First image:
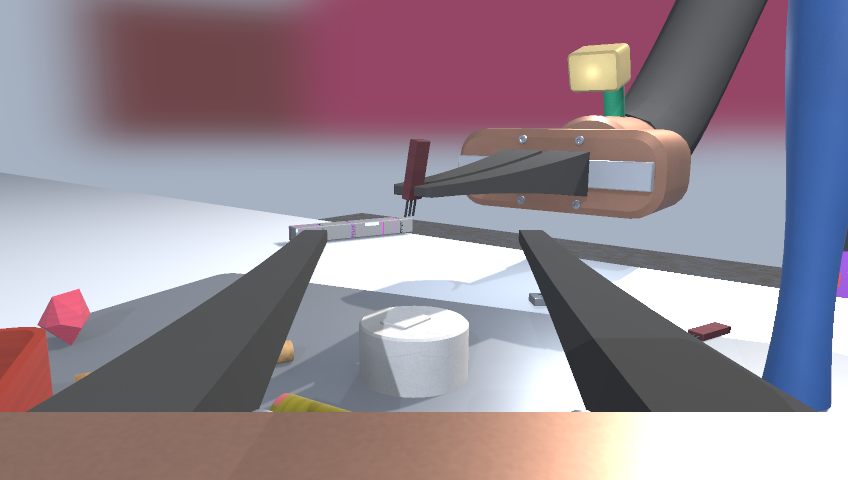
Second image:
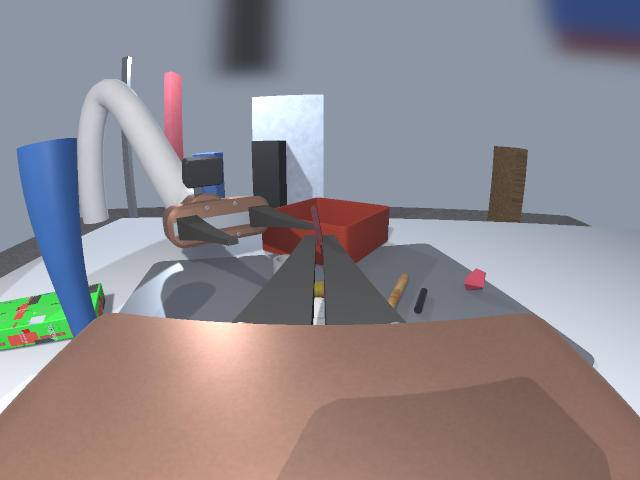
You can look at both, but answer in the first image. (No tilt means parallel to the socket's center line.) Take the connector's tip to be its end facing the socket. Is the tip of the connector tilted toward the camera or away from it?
away

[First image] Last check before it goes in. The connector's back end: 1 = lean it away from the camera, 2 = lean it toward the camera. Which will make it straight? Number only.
1

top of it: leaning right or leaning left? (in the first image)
right

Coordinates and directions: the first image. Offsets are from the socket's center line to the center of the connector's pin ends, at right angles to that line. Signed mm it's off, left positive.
-1.3 mm

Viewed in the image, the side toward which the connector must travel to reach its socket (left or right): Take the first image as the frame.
Left

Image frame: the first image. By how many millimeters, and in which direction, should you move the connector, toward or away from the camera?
2.2 mm toward the camera

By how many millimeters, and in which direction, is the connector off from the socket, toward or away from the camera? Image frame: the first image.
2.2 mm away from the camera
